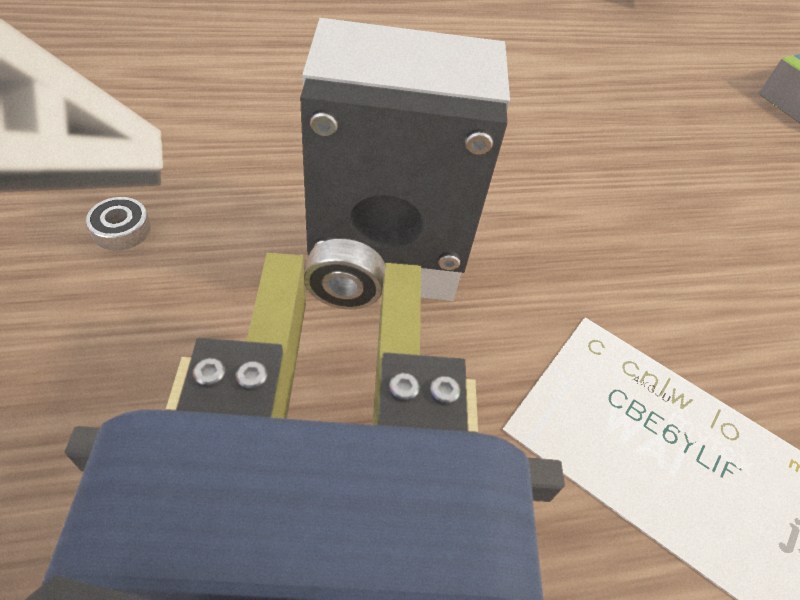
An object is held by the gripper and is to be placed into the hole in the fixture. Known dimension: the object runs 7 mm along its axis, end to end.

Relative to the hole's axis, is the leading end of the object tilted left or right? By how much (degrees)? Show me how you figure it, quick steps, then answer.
Leading end at (347, 265)
10 mm back along its center line: (340, 296)
If it were straight, that would be at (342, 297)
The difference has a component of 1.7 px left
At about 4.16 px/mm, that's 1.7 / 4.16 = 0.4 mm
Its tail end leans asin(0.4 / 10) = 2° that way, so its leading end points right
So: 2 degrees right

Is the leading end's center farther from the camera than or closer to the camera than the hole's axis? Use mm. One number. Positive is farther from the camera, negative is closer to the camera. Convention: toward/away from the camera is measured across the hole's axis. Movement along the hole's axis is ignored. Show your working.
Leading end at (347, 265), hole at (386, 222)
Gap along the axis ≈ 19.0 mm
Pushed straight in, it lands at (355, 212)
Its miss has a component of 5.6 px closer to the camera
Scale that way ≈ 2.61 px/mm
Offset = 5.6 / 2.61 = 2.1 mm
So: -2.1

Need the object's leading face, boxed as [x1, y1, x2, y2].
[309, 238, 385, 289]

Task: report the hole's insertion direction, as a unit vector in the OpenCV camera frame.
[0.07, -0.79, 0.61]

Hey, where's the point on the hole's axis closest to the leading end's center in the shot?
(380, 275)

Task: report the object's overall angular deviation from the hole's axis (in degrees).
2
